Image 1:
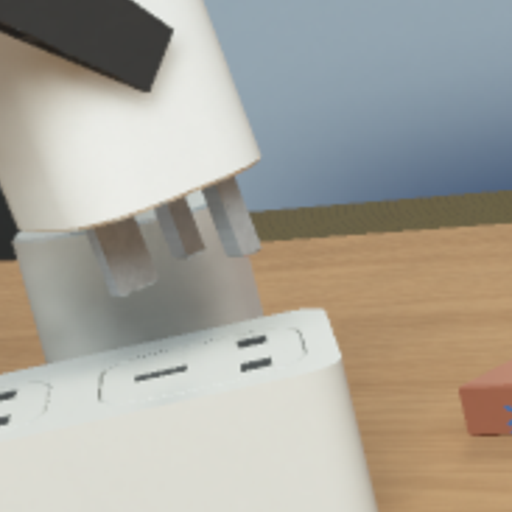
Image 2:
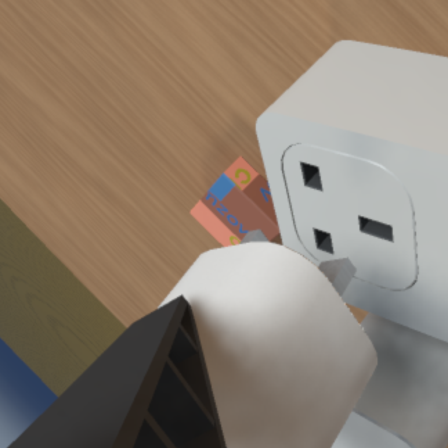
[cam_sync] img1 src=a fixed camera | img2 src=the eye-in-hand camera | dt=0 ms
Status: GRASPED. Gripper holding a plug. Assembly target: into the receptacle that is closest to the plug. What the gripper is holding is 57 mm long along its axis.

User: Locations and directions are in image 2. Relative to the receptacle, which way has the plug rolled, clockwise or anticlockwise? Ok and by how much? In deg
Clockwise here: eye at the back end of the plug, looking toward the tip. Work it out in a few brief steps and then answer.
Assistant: Across its tip, its midline runs from [283, 222] to [345, 310]
Matched to the receptacle, that would run from [307, 223] to [323, 308]
So it's rolled about 27° anticlockwise
Answer: Anticlockwise, 27°

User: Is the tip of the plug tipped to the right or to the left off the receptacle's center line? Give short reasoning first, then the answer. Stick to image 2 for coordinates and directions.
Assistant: Tip at [315, 268]
30 mm back along its center line: [252, 364]
If it were straight, that would be at [238, 359]
The difference has a component of 13.3 px to the right
At about 4.66 px/mm, that's 13.3 / 4.66 = 2.9 mm
Its back end leans asin(2.9 / 30) = 6° that way, so its tip points to the left
Answer: Left

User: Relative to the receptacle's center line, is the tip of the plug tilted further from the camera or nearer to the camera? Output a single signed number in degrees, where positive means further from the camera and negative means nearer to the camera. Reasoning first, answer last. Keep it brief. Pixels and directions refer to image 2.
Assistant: Tip at [315, 268]
30 mm back along its center line: [252, 364]
If it were straight, that would be at [238, 359]
The difference has a component of 3.9 px nearer to the camera
At about 1.84 px/mm, that's 3.9 / 1.84 = 2.1 mm
Its back end leans asin(2.1 / 30) = 4° that way, so its tip points further from the camera
Answer: 4
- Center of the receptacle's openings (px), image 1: [202, 364]
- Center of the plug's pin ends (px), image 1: [172, 274]
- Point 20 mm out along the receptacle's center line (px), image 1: [174, 258]
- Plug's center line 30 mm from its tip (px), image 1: [109, 115]
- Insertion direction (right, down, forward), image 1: [0.17, 0.94, 0.30]
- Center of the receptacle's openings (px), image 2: [349, 220]
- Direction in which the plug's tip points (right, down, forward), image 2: [0.56, -0.60, 0.57]
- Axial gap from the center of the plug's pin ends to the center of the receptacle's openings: 17.3 mm
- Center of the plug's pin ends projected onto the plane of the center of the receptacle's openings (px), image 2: [353, 221]
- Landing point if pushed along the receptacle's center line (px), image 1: [195, 365]
